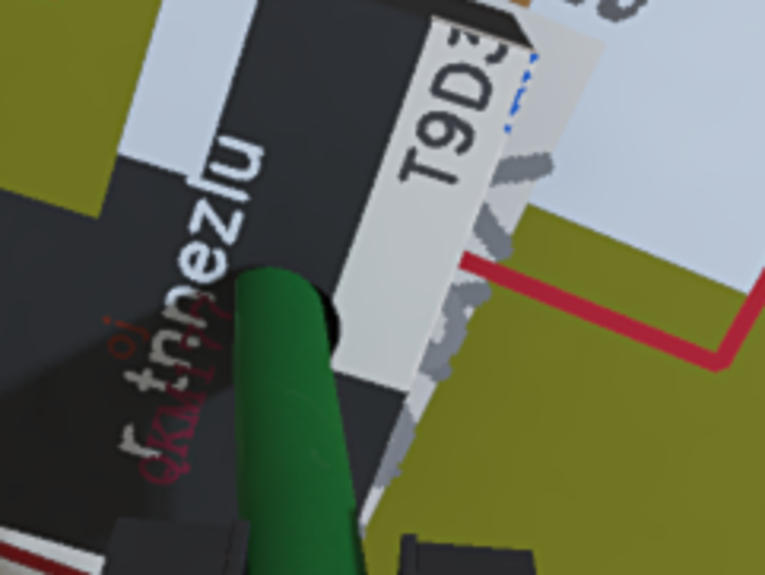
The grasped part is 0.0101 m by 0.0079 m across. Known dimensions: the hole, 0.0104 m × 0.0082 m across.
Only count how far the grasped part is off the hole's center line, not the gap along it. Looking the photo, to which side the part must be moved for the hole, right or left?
Right
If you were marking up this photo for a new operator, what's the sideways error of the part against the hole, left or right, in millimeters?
Left, 1.8 mm
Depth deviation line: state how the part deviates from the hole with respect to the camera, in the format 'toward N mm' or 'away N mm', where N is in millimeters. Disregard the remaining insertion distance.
toward 1.5 mm
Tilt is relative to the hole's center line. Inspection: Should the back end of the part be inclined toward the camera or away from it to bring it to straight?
The back end should be inclined 2° toward the camera.
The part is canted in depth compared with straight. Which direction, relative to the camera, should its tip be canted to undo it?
Away from the camera
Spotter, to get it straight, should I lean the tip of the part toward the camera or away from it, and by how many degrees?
Away from the camera, 2°
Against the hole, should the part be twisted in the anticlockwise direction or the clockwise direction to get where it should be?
clockwise
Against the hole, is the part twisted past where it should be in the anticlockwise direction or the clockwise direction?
anticlockwise
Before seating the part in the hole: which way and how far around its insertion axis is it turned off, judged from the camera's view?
counterclockwise 14°
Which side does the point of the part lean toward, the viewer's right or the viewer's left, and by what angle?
The viewer's left, 7°
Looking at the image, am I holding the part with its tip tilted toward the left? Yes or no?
Yes
